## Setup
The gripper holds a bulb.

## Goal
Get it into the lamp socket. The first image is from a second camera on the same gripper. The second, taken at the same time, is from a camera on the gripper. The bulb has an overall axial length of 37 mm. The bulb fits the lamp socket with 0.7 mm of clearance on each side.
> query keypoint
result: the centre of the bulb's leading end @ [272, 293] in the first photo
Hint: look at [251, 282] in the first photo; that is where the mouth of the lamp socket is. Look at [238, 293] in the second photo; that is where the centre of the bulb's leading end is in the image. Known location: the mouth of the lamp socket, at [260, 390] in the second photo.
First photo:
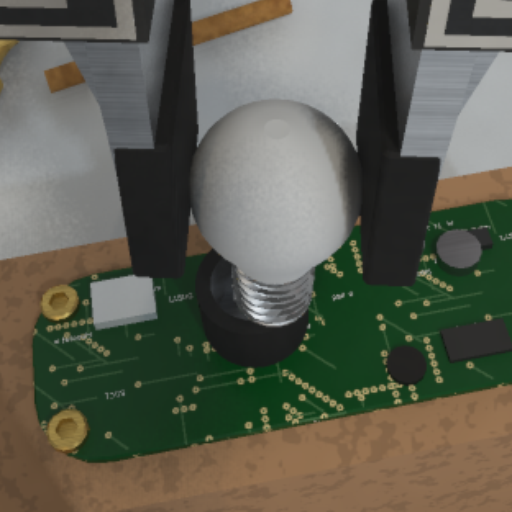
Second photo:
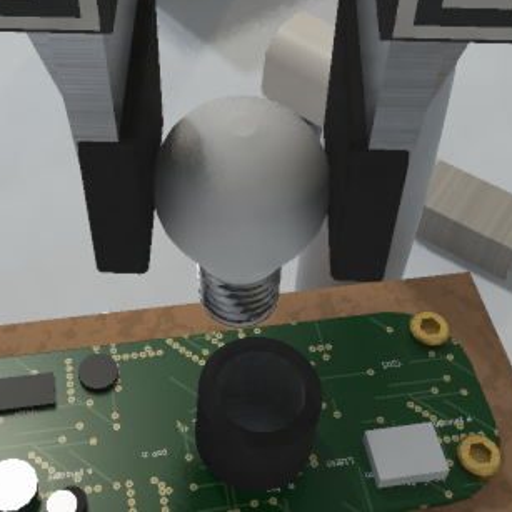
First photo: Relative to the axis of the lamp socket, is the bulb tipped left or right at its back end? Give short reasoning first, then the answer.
Leading end at [272, 293]
30 mm back along its center line: [276, 165]
If it were straight, that would be at [262, 181]
The difference has a component of 15.1 px right
At about 8.01 px/mm, that's 15.1 / 8.01 = 1.9 mm
Its back end leans asin(1.9 / 30) = 4° that way, so its leading end points left
Final answer: right
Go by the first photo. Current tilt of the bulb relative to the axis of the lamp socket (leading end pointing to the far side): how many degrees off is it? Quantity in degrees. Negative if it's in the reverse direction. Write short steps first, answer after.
Leading end at [272, 293]
30 mm back along its center line: [276, 165]
If it were straight, that would be at [262, 181]
The difference has a component of 14.9 px to the far side
At about 6.64 px/mm, that's 14.9 / 6.64 = 2.2 mm
Its back end leans asin(2.2 / 30) = 4° that way, so its leading end points to the near side
Final answer: -4
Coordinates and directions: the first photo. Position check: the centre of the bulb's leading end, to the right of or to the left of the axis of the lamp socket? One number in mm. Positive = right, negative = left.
3.2
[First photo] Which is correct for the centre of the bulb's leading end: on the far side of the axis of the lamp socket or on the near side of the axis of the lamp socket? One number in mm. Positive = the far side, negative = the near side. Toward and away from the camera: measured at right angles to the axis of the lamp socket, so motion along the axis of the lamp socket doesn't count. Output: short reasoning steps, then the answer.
The first photo: leading end at [272, 293], lamp socket at [251, 282]
The second photo: leading end at [238, 293], lamp socket at [260, 390]
Let g be the gap along the axis, d the offset away from the first photo's camera, and s the offset to the right in the first photo
s ≈ 3.2 mm
In the first photo it looks -2.0 mm out along the axis: 0.47 g + 0.88 d - 0.02 s = -2.0
In the second photo it looks 12.7 mm out along the axis: 0.52 g - 0.83 d - 0.22 s = 12.7
Solving: g = 12.0 mm, d = -8.6 mm
Final answer: -8.6
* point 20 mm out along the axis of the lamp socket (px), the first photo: [243, 218]
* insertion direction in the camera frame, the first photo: [0.07, 0.62, 0.78]
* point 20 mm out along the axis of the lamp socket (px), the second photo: [272, 310]
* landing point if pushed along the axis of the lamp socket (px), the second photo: [233, 340]
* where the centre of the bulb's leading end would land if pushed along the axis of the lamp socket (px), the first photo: [275, 328]
